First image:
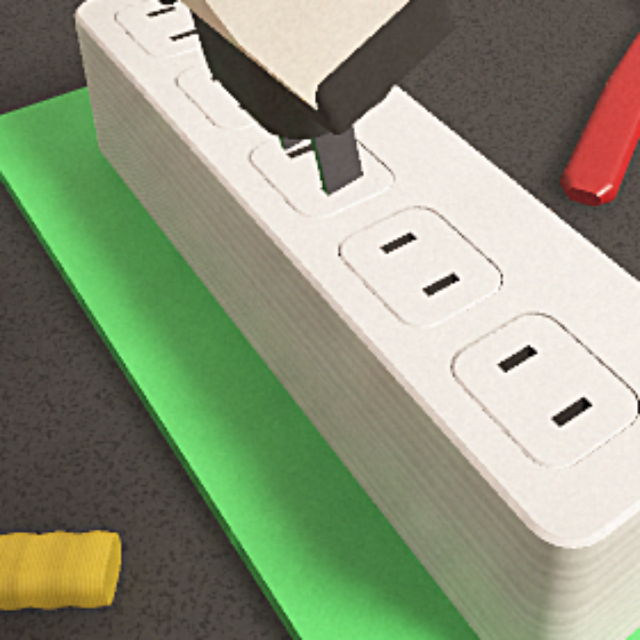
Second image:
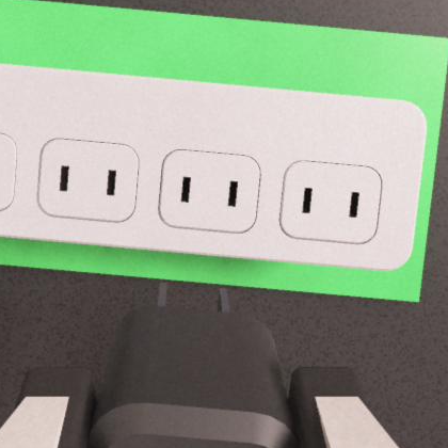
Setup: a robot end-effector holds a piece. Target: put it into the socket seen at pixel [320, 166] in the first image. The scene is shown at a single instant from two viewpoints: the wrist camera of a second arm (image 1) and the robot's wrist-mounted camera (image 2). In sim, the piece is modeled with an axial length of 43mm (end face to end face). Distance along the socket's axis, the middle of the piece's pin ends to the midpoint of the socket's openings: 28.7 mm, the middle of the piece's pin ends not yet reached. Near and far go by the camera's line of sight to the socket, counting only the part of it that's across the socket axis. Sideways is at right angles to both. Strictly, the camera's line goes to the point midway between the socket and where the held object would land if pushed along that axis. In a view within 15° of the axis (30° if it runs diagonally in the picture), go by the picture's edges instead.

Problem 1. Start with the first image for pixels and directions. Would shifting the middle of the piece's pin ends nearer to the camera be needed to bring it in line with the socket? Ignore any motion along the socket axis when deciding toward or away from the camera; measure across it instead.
No

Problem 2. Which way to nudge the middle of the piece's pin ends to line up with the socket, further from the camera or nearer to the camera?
Further

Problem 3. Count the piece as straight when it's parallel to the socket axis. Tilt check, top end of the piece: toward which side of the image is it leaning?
Left

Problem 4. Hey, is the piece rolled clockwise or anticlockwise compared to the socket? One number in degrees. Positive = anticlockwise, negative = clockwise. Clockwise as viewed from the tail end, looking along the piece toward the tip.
-1

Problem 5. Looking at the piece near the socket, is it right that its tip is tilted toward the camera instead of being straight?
No

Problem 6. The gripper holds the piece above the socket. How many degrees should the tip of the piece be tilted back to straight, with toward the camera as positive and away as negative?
+6°
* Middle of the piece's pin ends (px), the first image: (321,162)
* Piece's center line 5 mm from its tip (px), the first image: (316,139)
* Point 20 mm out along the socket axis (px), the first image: (317,82)
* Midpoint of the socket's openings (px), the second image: (87,180)
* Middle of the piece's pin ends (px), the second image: (192,297)
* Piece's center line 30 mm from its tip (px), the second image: (192,408)
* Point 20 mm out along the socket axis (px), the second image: (69,196)
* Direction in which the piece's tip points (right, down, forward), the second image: [0.00, -0.23, 0.97]
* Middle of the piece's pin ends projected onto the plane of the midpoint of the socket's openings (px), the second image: (192,253)
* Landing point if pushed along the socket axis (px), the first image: (326,294)
